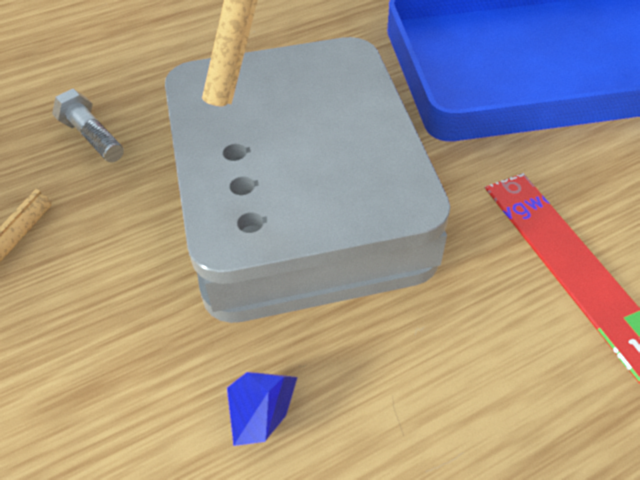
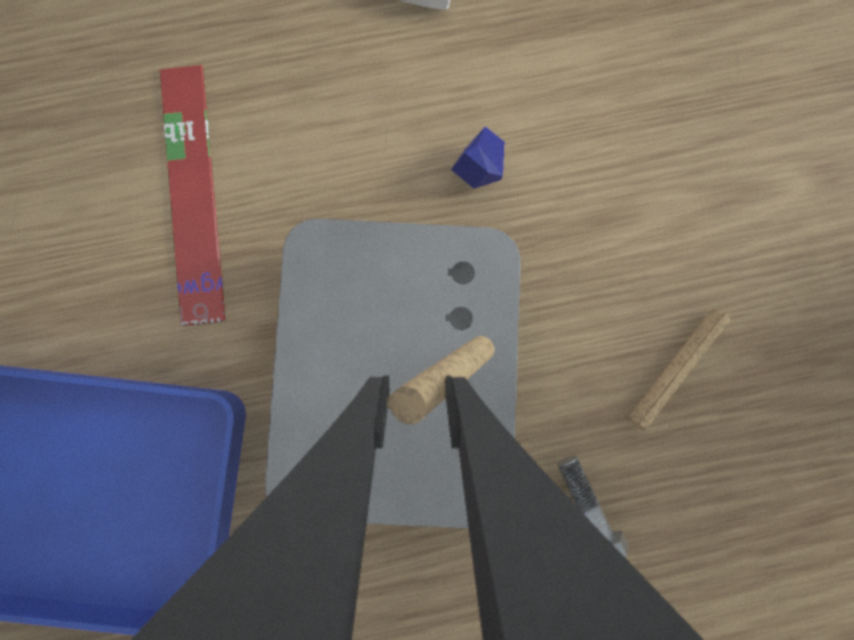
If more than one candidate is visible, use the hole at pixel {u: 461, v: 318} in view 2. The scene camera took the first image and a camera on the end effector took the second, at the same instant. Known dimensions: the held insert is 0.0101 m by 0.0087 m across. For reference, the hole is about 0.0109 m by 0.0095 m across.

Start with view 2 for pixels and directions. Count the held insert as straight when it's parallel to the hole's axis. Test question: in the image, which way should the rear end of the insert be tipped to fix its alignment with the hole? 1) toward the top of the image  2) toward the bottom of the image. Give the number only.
1

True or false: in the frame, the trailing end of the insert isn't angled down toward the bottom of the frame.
False

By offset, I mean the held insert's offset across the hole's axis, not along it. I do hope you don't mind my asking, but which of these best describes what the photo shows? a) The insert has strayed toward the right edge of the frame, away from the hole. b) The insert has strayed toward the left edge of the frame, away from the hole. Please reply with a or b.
a

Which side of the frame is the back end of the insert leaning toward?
Left

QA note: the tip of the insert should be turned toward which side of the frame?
Left

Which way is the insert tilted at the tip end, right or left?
Right

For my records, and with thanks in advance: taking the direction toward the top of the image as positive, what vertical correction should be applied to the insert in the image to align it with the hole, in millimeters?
+12.9 mm
